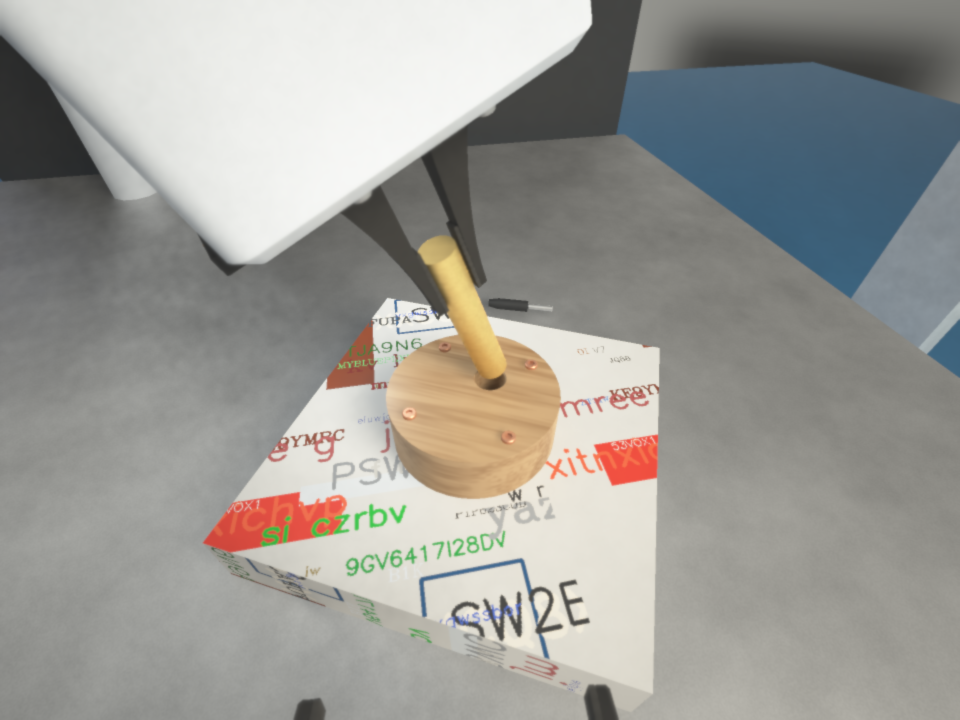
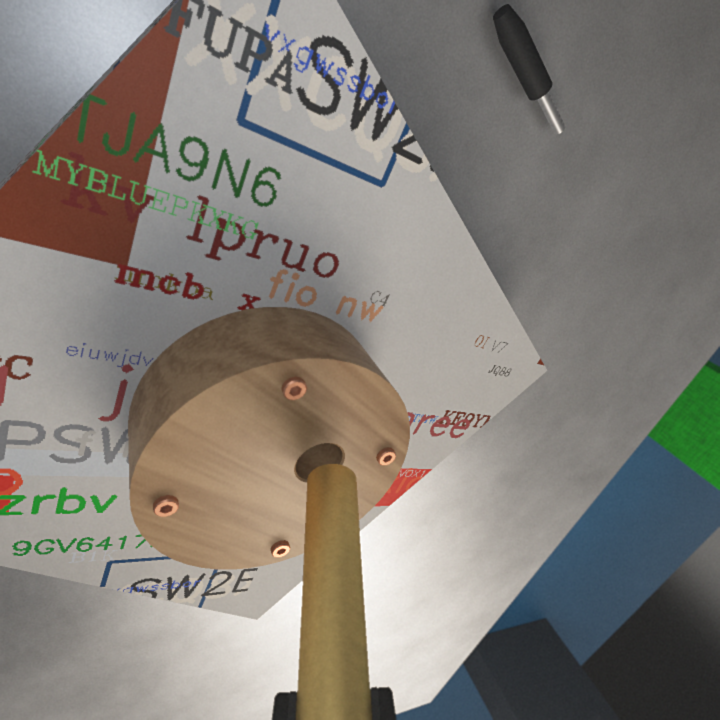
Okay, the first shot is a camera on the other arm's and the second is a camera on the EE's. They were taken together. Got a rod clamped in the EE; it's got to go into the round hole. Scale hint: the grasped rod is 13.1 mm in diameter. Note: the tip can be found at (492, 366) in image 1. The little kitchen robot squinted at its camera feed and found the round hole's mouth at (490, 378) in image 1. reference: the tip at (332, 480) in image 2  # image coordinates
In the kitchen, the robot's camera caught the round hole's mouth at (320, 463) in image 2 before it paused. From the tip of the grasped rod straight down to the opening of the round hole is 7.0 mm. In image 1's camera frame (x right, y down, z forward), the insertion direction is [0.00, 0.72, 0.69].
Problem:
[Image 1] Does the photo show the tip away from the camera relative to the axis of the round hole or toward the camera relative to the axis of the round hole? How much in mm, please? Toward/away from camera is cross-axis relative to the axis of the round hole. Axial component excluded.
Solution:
0.6 mm away
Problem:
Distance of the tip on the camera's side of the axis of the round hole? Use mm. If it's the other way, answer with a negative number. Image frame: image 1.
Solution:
-0.6
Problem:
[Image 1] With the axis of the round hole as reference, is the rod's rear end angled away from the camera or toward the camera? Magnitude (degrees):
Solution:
12 deg toward
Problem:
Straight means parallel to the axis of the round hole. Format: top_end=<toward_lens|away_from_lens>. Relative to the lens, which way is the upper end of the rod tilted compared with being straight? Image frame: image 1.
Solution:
top_end=toward_lens
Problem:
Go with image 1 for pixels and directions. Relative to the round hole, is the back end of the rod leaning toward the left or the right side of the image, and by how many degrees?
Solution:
Toward the left side, 16 degrees
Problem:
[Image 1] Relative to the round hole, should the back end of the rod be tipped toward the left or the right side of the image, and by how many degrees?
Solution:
Toward the right side, 16 degrees
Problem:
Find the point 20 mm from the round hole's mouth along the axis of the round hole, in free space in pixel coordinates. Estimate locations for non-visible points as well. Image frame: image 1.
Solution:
(490, 344)
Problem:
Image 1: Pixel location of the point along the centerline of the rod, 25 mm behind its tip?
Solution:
(475, 331)
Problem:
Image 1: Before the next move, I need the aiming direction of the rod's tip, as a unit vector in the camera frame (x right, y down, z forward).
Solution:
[0.28, 0.55, 0.79]
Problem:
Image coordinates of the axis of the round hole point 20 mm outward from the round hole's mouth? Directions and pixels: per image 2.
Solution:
(346, 521)
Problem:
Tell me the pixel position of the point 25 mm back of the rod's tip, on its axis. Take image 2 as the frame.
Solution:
(332, 569)
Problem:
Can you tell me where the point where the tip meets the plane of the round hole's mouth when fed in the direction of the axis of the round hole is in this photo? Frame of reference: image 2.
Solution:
(323, 462)
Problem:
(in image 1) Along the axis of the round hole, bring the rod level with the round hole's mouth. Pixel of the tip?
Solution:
(491, 377)
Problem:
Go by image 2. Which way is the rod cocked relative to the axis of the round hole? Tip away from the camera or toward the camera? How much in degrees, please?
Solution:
6 deg away
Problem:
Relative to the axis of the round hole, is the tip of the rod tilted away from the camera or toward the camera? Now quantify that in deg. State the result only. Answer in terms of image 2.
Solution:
6 deg away
